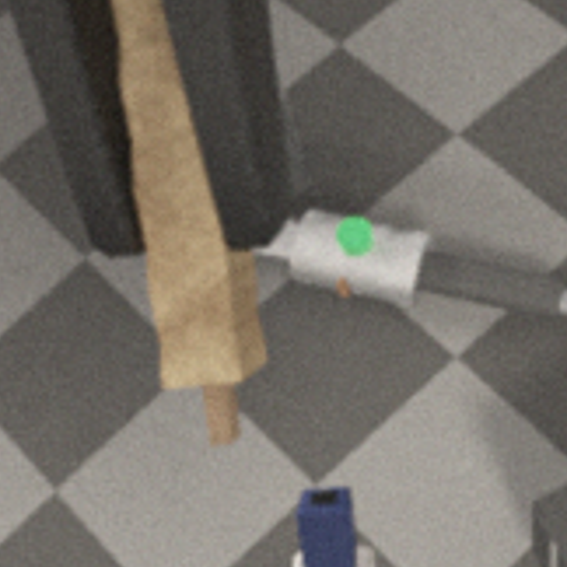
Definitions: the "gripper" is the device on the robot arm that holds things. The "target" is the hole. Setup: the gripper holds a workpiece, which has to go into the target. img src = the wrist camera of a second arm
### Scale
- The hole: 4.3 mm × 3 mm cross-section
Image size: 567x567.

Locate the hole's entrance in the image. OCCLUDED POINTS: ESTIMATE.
(323, 497)

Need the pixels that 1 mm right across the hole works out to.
9.4

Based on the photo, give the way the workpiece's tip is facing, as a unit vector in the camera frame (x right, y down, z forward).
[0.11, 0.94, 0.33]

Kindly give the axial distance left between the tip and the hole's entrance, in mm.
7

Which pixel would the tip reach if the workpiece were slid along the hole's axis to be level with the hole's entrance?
(234, 506)

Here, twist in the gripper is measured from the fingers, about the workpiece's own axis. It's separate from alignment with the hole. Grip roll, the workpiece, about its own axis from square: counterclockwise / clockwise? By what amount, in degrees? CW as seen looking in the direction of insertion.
Unclear from this view: somewhere between 4° clockwise and 42° counterclockwise. I'd look again from closer, or from another side.

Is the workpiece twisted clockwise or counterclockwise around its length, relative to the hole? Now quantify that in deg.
Hard to tell from this view: somewhere between 45° clockwise and 0°. I'd look again from closer, or from another side.

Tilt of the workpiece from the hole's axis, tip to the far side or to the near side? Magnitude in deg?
6° to the near side

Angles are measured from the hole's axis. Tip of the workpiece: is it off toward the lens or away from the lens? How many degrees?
Toward the lens, 6°
